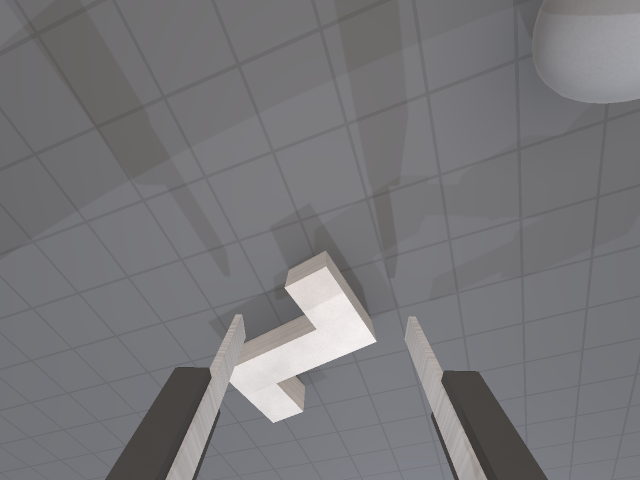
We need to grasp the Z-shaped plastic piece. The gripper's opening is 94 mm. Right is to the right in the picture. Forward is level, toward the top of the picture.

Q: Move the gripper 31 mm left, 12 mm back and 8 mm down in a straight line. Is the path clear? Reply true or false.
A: false
